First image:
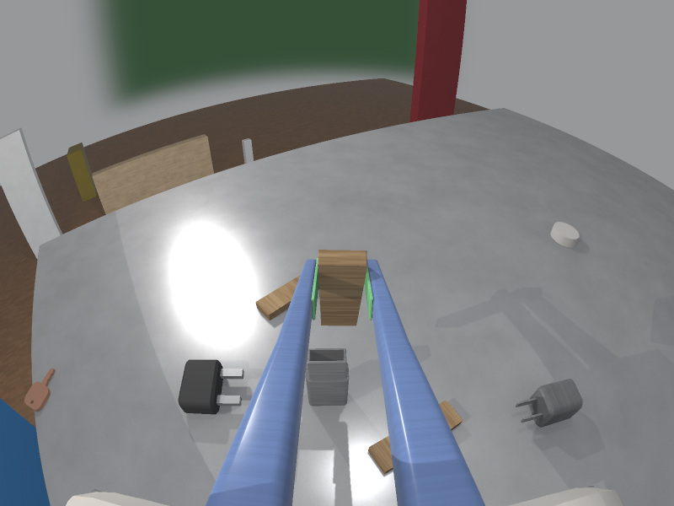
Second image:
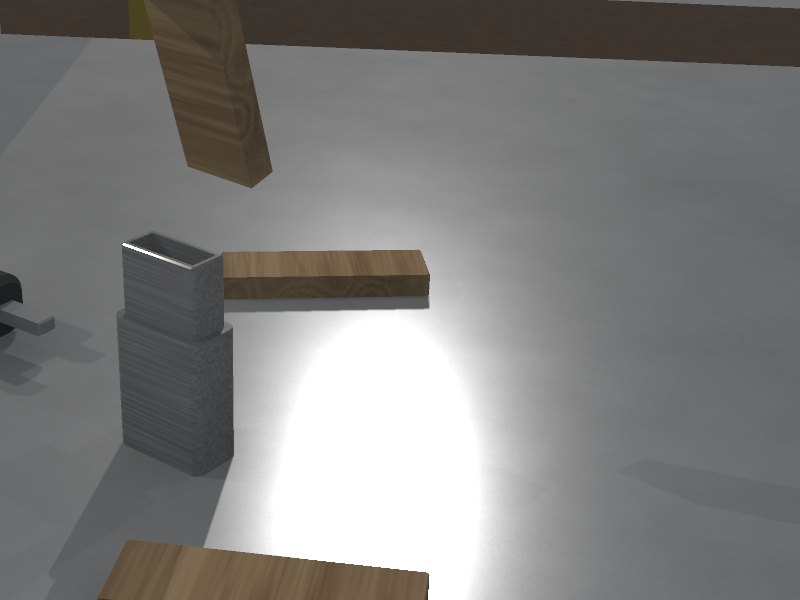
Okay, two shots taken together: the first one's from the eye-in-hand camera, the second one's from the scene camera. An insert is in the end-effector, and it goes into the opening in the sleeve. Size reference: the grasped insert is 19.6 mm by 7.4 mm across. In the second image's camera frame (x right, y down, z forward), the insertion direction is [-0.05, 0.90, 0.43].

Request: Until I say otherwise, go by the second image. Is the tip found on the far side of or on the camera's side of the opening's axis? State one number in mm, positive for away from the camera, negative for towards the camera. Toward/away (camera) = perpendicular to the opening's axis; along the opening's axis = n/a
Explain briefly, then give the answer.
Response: The second image: tip at (230, 170), opening at (172, 248)
The first image: tip at (338, 320), opening at (326, 355)
Let g be the gap along the axis, d the offset away from the second image's camera, and s the offset to the right in the second image
s ≈ 13.4 mm
In the second image it looks 17.5 mm out along the axis: 0.92 g + 0.39 d - 0.01 s = 17.5
In the first image it looks 7.3 mm across the axis (right is positive): -0.67 d + 0.74 s = 7.3
Solving: g = 17.5 mm, d = 3.9 mm
=> 3.9
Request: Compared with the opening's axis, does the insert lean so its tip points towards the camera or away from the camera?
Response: Away
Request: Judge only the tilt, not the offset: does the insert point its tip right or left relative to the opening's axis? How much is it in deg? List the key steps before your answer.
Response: Tip at (230, 170)
30 mm back along its center line: (202, 53)
If it were straight, that would be at (228, 39)
The difference has a component of 27.5 px left
At about 4.7 px/mm, that's 27.5 / 4.7 = 5.9 mm
Its top leans asin(5.9 / 30) = 11° that way, so its tip points right
=> Right, 11°
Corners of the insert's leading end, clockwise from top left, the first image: (321, 313), (356, 314), (356, 326), (321, 325)
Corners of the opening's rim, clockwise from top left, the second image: (128, 242), (152, 232), (216, 255), (192, 265)
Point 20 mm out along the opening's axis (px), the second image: (169, 165)
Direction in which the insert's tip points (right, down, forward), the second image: [0.12, 0.77, 0.63]
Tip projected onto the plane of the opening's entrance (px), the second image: (230, 241)
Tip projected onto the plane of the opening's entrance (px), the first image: (338, 338)
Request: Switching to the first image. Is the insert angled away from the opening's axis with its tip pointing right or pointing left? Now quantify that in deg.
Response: 0°
